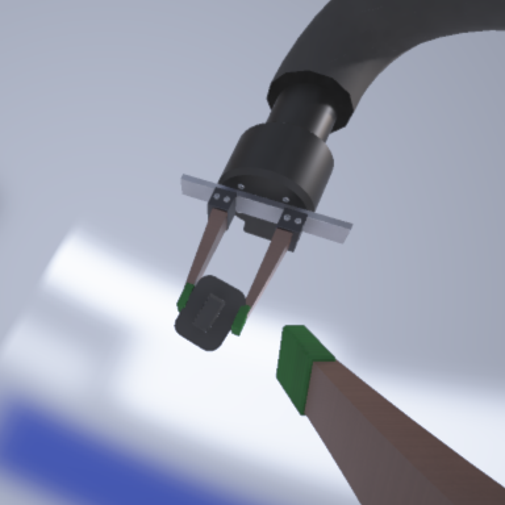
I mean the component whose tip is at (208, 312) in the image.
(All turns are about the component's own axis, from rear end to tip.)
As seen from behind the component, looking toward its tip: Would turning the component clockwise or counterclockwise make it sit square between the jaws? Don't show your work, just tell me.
Clockwise
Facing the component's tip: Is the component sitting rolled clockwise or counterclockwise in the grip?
Clockwise
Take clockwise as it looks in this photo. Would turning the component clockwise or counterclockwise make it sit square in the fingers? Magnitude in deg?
Counterclockwise, 9°
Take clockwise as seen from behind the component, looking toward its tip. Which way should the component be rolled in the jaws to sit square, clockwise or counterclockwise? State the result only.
Clockwise
